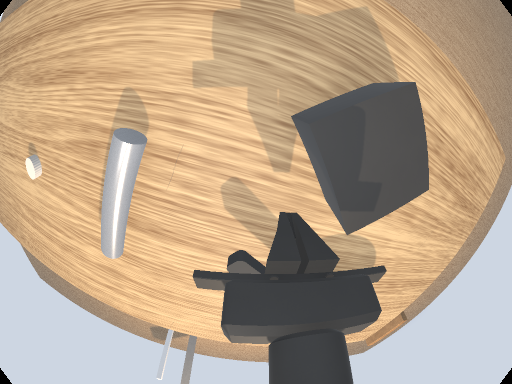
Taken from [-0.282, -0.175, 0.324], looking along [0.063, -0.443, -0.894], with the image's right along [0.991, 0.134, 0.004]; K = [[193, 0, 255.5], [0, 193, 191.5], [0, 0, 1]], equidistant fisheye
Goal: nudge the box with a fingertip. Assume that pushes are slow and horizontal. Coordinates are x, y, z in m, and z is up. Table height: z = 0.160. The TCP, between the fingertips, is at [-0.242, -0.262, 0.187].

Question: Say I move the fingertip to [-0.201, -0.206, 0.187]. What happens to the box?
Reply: It slides along with almost no turn.

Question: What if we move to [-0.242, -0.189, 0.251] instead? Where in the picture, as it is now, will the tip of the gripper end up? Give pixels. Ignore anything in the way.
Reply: [344, 154]
